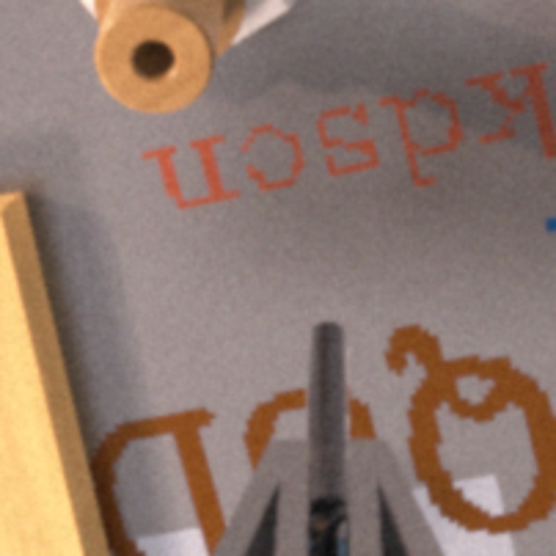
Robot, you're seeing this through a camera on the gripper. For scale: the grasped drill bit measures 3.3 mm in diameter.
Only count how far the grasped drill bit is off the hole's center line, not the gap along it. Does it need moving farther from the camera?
No.
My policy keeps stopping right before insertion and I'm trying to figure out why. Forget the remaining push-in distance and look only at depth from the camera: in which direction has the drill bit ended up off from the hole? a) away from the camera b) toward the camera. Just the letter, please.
a
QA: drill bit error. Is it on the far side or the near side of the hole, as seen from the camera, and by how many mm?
Far side, 19 mm
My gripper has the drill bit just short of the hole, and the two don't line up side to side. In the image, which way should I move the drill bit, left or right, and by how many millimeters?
Left, 17 mm
